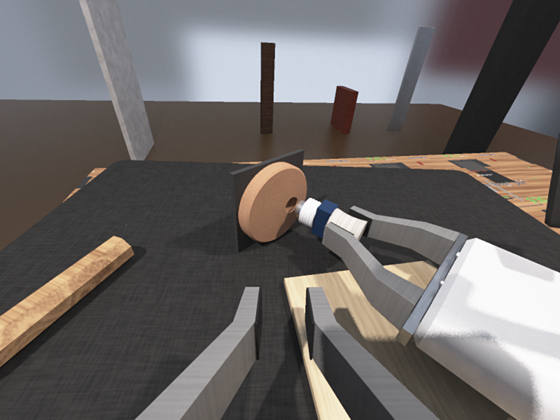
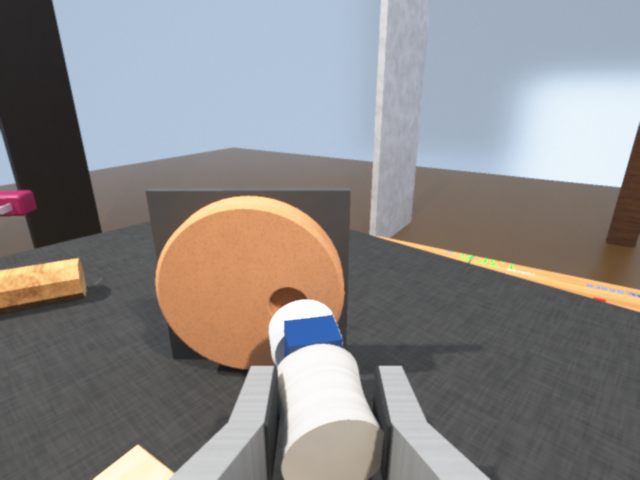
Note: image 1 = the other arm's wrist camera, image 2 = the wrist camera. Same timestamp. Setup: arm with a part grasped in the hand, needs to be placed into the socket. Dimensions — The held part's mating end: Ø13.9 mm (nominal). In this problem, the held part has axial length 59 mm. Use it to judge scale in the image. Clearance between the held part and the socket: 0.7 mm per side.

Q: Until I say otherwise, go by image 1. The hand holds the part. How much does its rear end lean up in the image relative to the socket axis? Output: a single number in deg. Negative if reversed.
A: +4
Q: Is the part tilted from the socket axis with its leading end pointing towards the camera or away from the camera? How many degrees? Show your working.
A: If it were straight, the part would be seen about 59° from end-on
It's seen about 71° from end-on
Its rear end leans 71 - 59 = 12° away from the camera, so its leading end points towards the camera
Final answer: 12° towards
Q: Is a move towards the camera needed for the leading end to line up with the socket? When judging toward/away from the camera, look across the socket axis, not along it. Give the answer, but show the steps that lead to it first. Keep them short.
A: Image 1: leading end at (298, 206), socket at (291, 204)
Image 2: leading end at (299, 316), socket at (288, 305)
Let g be the gap along the axis, d the offset away from image 1's camera, and s the offset downward in image 1
s ≈ -1.6 mm
In image 1 it looks 6.4 mm out along the axis: 0.84 g + 0.54 d = 6.4
In image 2 it looks 4.7 mm across the axis (right is positive): 0.85 d - 0.53 s = 4.7
Solving: g = 4.7 mm, d = 4.5 mm
Final answer: Yes
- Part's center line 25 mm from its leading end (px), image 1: (322, 218)
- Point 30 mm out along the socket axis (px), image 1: (317, 220)
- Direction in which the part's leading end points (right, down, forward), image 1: [-0.82, -0.41, 0.39]
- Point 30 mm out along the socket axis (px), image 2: (281, 354)
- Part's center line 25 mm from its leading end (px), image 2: (311, 361)
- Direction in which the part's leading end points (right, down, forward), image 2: [-0.20, -0.42, 0.89]
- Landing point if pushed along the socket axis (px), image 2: (299, 309)
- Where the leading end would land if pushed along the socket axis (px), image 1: (294, 204)
